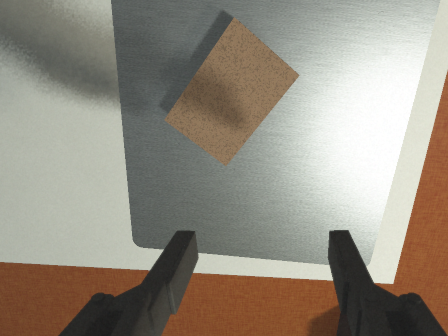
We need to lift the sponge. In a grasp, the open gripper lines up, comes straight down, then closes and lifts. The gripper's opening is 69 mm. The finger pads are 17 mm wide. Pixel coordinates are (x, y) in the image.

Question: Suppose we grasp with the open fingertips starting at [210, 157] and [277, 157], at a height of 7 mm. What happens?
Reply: It slips out as the fingers close.
